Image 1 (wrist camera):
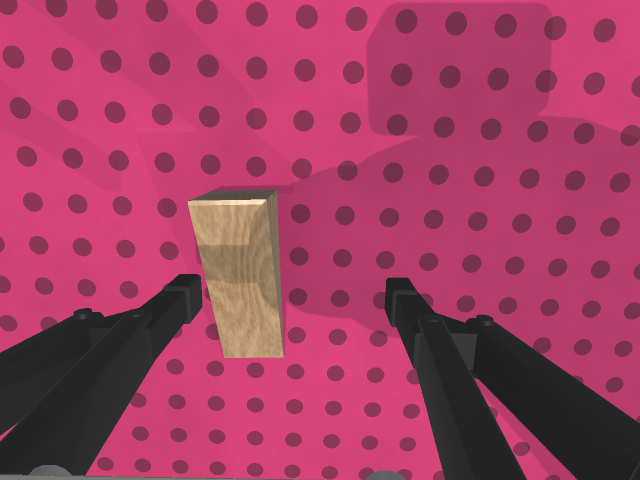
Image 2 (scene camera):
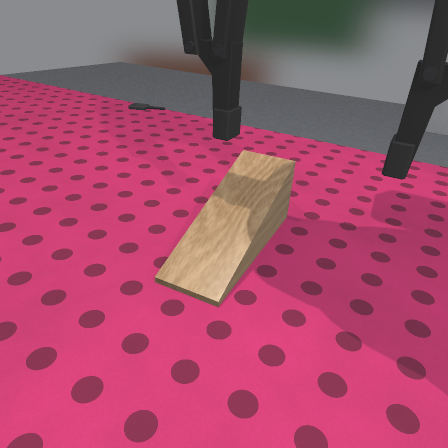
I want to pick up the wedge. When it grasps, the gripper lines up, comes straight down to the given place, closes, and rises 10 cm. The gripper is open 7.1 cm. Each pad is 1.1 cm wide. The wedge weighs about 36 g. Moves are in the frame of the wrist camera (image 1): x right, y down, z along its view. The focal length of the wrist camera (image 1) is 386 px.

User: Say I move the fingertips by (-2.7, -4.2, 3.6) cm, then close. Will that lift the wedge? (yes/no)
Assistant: yes

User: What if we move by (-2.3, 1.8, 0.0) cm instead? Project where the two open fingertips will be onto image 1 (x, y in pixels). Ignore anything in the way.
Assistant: (144, 337) and (327, 340)

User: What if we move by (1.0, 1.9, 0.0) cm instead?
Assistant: (228, 340) and (411, 343)

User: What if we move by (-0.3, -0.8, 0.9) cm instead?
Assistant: (202, 268) and (375, 270)

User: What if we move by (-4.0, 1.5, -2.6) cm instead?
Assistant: (52, 348) and (274, 351)
